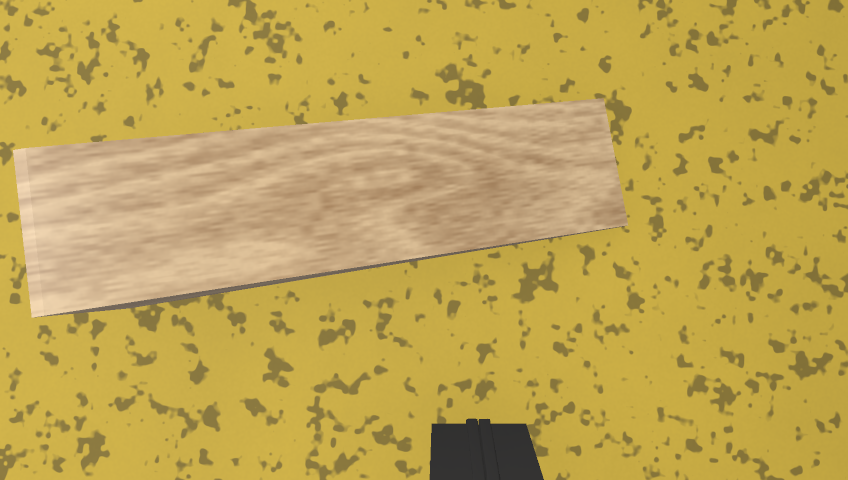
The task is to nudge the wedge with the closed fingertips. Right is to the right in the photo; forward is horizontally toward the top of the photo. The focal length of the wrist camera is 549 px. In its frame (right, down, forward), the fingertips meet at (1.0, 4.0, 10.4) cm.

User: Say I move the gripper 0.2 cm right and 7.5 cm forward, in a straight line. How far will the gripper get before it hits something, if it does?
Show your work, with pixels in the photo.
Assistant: Path of the gripper's tip: (476, 452) to (484, 69)
Height above the table: 0.9 cm to 0.9 cm
After 3.1 cm, a finger hits the wedge at (440, 254).
Answer: About 3.1 cm

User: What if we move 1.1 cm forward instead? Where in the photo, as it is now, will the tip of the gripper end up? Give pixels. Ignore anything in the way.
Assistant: (476, 392)

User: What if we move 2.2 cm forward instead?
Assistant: (475, 336)
